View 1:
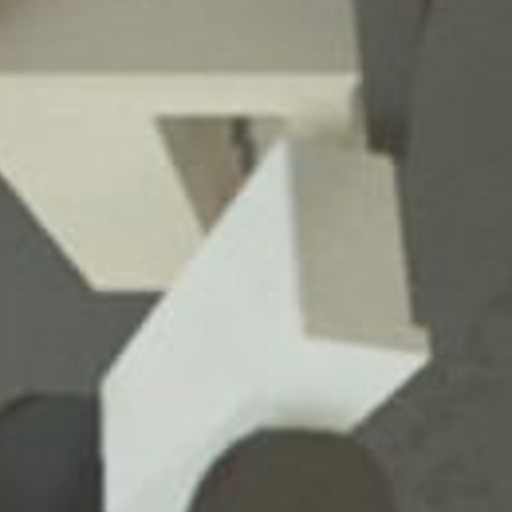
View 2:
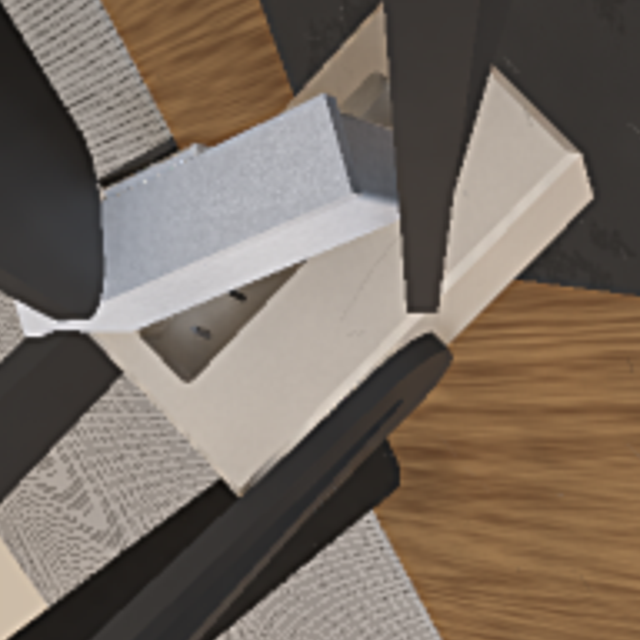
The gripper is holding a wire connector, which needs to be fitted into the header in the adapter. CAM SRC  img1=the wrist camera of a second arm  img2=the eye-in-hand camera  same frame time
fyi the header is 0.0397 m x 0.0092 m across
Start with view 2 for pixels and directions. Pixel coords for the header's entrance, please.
[279, 230]
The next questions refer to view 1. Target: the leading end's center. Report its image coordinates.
[230, 283]
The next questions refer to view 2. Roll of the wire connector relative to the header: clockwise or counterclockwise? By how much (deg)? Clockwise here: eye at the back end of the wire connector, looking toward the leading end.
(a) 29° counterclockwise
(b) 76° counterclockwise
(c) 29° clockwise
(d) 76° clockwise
c
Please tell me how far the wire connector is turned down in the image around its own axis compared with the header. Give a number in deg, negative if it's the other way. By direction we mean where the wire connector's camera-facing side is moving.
29
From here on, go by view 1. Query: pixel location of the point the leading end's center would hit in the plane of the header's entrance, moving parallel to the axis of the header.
[231, 197]
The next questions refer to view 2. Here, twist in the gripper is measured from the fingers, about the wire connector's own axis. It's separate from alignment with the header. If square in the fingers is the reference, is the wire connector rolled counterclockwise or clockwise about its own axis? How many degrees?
16° counterclockwise
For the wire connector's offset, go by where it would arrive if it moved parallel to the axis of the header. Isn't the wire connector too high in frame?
No
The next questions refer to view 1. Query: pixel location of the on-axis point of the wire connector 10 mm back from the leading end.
[238, 399]
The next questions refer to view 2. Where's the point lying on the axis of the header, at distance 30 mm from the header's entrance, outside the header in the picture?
[173, 158]
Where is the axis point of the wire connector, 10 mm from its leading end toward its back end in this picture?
[198, 229]
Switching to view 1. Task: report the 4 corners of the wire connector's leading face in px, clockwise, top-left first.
[282, 130], [396, 155], [192, 394], [99, 383]
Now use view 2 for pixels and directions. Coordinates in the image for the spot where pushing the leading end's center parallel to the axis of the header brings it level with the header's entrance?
[274, 250]
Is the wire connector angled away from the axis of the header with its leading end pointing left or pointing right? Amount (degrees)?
15° right
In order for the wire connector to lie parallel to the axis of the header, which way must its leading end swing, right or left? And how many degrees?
15° left
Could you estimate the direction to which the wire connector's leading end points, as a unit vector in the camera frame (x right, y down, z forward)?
[0.44, -0.16, 0.89]
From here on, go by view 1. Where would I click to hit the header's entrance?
[248, 204]
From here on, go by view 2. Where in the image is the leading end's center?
[254, 237]
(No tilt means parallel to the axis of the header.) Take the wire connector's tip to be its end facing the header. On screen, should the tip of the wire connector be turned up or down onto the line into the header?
down
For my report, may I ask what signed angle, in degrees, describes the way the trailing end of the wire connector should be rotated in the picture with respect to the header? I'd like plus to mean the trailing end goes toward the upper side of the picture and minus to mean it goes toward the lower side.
+6°
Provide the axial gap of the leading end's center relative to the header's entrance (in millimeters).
6.8
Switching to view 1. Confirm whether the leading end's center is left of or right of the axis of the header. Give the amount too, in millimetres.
1.3 mm left
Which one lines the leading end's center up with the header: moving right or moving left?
Right
